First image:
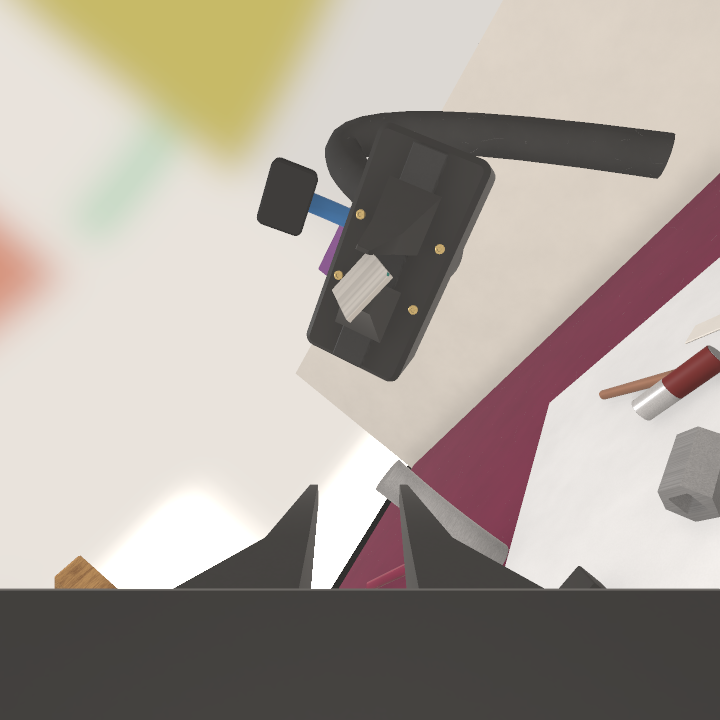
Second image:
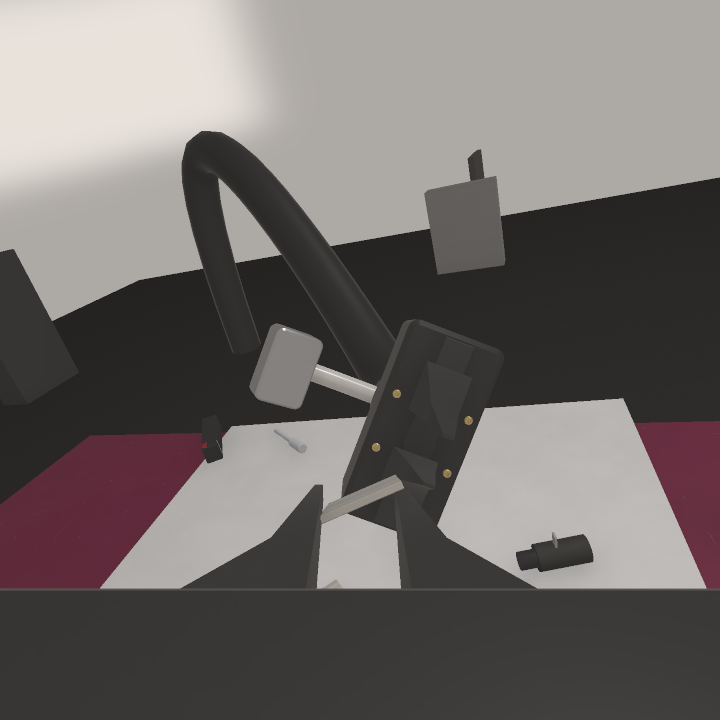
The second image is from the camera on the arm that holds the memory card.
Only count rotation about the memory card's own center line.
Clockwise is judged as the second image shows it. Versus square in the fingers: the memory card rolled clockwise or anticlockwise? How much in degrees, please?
Anticlockwise, 23.0°
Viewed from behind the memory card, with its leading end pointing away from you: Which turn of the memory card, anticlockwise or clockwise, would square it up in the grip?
Clockwise
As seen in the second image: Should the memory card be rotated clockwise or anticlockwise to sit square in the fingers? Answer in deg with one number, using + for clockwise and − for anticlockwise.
23.0
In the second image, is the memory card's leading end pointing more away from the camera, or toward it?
Away
